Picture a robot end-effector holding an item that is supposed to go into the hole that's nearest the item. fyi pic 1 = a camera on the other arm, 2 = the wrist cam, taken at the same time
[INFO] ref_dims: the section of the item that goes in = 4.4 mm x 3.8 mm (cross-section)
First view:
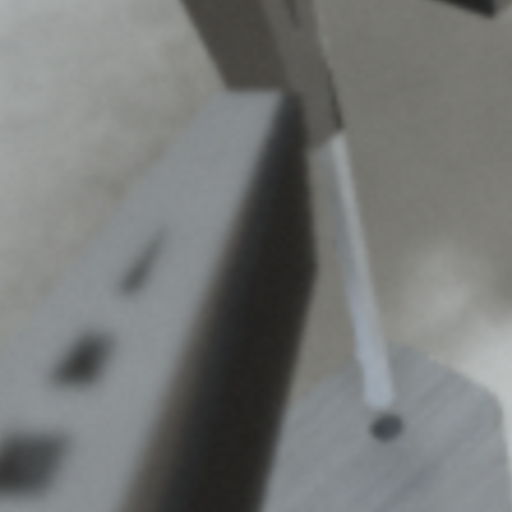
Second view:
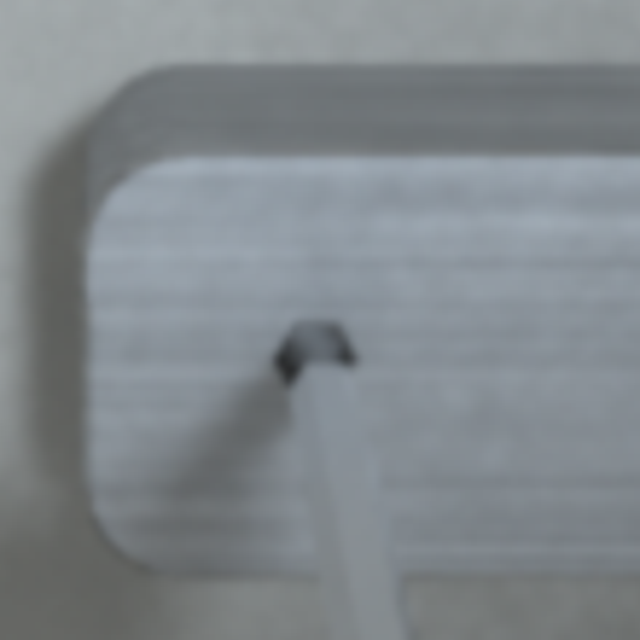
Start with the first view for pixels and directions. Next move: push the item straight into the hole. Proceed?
Yes. It's lined up and straight, so push it straight in.
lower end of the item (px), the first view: (380, 400)
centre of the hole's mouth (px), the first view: (386, 427)
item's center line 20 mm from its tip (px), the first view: (361, 305)
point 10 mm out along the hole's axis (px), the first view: (377, 382)
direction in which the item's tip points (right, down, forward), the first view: [0.06, 0.78, 0.62]
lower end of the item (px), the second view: (323, 390)
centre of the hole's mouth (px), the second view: (315, 360)
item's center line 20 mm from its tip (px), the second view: (347, 506)
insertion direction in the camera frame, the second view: [0.00, -0.43, 0.90]
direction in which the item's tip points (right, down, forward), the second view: [0.00, -0.43, 0.90]
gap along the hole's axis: 6.2 mm
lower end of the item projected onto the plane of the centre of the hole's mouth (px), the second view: (317, 358)
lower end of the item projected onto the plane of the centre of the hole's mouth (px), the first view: (386, 428)
